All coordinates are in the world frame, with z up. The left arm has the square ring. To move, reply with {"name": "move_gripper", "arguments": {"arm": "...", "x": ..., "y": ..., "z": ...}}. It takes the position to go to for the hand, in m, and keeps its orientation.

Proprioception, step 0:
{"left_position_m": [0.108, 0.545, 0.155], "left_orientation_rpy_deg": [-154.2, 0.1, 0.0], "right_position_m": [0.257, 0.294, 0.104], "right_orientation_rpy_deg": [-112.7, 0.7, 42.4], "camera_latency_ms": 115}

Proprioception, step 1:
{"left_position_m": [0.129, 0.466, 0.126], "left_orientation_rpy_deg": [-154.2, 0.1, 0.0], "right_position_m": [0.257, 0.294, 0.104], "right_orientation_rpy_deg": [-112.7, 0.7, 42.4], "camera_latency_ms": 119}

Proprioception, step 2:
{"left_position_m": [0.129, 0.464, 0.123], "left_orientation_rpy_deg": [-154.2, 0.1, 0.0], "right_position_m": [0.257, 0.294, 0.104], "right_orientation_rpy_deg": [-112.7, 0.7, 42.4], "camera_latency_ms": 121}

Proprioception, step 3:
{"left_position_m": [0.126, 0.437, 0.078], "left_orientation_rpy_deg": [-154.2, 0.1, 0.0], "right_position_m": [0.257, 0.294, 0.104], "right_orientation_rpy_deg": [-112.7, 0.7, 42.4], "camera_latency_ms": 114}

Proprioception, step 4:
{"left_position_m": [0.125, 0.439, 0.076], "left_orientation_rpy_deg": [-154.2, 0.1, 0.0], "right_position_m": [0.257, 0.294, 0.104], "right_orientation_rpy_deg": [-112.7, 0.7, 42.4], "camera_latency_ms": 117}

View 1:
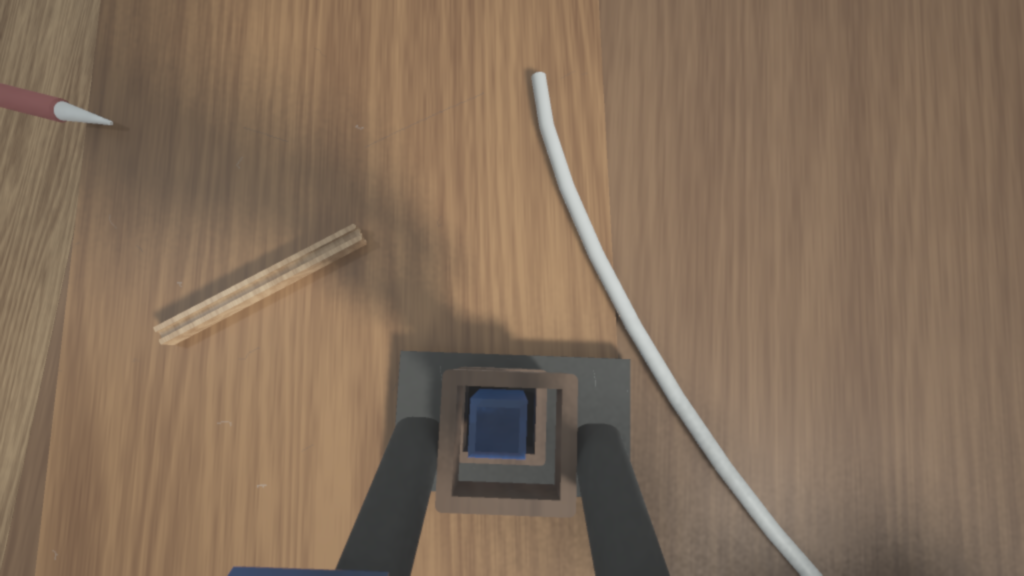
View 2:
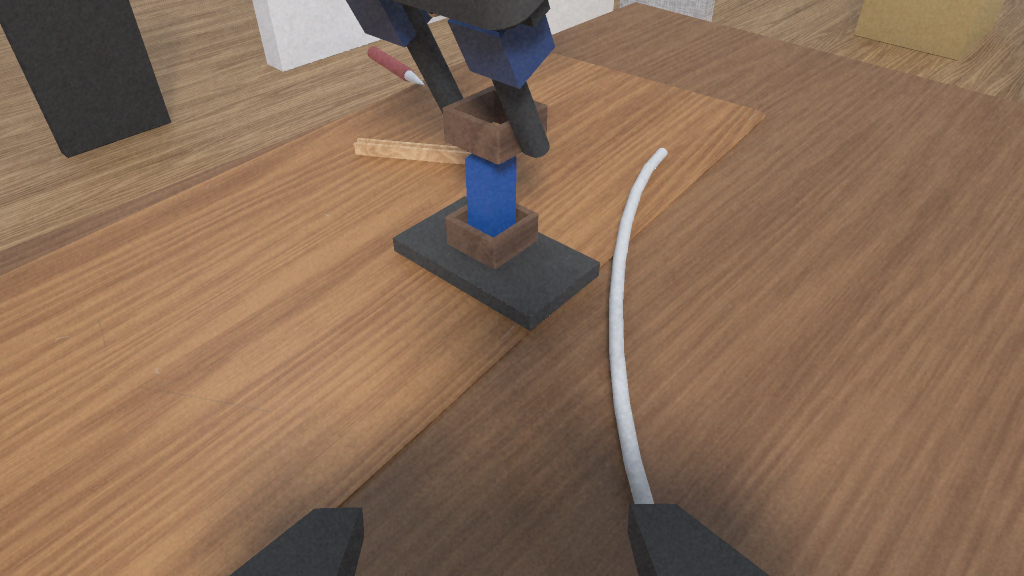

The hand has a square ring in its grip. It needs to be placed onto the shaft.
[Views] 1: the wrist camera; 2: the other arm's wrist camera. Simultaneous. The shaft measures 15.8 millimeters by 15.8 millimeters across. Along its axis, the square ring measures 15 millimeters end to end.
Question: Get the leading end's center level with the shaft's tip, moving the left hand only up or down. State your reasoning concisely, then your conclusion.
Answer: Now at [0.125, 0.439, 0.076]
Move by [0.000, 0.000, -0.007]
x: 0.125 + 0.000 = 0.125
y: 0.439 + 0.000 = 0.439
z: 0.076 - 0.007 = 0.069
Final answer: {"name": "move_gripper", "arguments": {"arm": "left", "x": 0.125, "y": 0.439, "z": 0.069}}
